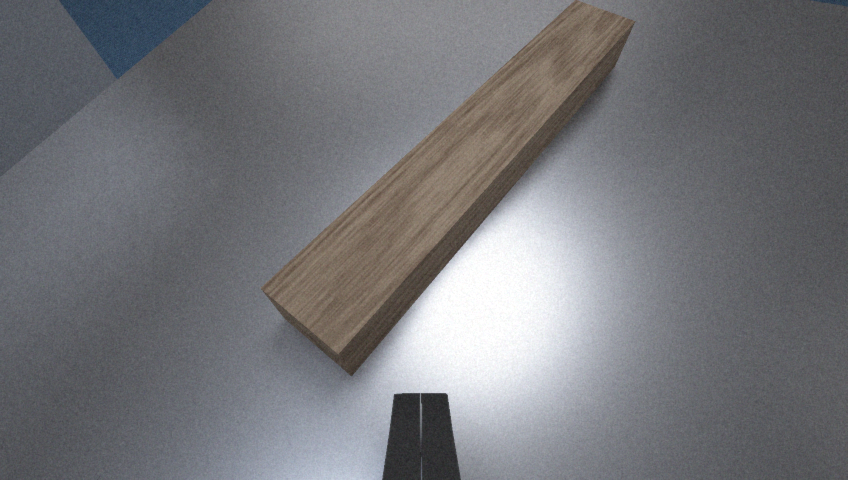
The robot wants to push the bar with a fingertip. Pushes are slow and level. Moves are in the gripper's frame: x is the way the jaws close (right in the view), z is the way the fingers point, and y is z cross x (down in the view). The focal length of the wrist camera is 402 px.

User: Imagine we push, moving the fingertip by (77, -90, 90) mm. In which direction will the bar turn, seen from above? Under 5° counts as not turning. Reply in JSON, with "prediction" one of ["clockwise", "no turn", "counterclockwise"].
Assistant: {"prediction": "no turn"}

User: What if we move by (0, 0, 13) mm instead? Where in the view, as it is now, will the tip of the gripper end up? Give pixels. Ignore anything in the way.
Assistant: (420, 372)

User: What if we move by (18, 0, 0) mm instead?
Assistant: (497, 402)

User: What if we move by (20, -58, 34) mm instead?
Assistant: (488, 148)
